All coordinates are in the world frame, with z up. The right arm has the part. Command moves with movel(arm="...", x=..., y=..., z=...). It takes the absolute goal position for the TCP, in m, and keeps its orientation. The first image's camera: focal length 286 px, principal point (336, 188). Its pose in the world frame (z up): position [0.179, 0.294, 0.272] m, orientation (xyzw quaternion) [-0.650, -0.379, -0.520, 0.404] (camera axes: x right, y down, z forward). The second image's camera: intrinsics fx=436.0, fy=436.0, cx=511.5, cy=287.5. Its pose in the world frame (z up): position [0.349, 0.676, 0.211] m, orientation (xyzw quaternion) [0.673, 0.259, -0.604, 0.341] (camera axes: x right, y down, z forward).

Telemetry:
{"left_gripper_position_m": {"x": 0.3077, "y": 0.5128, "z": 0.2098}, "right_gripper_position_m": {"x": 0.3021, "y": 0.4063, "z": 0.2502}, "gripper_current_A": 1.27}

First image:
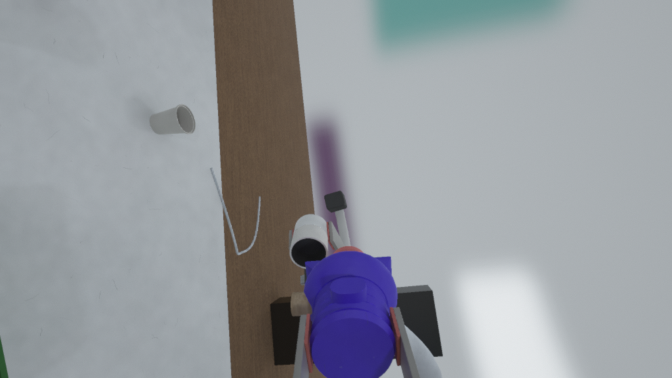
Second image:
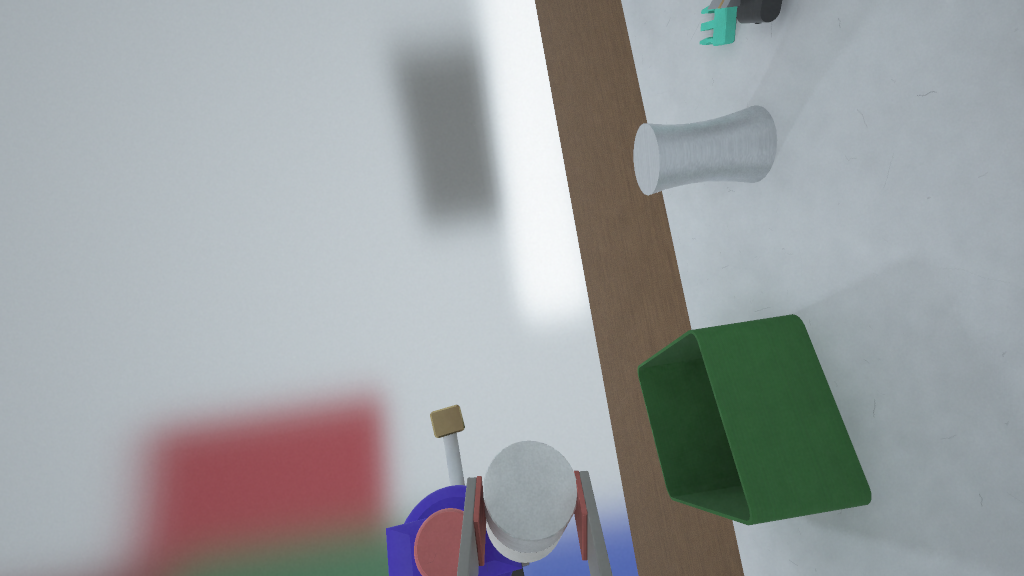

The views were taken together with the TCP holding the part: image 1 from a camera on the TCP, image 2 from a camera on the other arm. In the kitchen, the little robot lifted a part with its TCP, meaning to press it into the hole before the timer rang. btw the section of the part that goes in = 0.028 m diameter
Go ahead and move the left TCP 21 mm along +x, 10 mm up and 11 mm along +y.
movel(arm="left", x=0.3287, y=0.5238, z=0.2198)
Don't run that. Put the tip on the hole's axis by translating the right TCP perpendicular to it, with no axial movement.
movel(arm="right", x=0.2986, y=0.4033, z=0.2189)
